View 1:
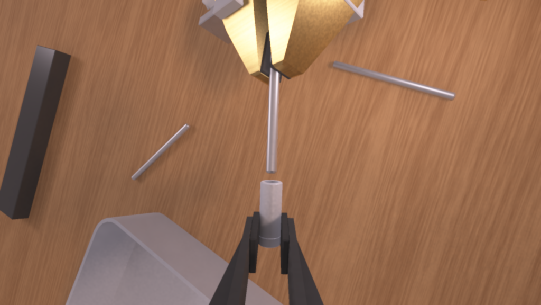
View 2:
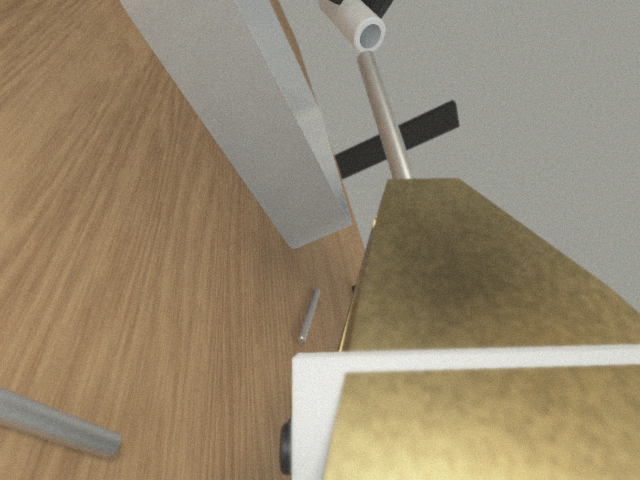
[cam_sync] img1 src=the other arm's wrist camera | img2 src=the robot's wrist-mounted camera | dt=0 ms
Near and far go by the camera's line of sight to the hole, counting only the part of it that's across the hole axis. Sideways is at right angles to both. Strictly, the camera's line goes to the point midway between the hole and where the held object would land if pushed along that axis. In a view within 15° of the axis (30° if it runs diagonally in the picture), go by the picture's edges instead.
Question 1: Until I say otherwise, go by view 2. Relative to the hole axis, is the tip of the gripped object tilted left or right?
Right
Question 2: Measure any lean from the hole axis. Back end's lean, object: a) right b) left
b
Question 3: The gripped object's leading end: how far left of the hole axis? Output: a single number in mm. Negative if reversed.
4.0
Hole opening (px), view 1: (271, 181)
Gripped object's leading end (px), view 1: (271, 173)
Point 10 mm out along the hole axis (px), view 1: (272, 156)
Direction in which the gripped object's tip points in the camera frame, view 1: [-0.03, 0.98, -0.19]
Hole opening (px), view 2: (370, 36)
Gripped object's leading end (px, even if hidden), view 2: (365, 56)
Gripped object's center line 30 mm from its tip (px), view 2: (395, 152)
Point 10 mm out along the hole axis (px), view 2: (388, 55)
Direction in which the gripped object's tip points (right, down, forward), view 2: [-0.17, -0.90, 0.39]
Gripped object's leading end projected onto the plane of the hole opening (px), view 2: (360, 51)
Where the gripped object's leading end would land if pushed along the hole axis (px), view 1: (271, 179)
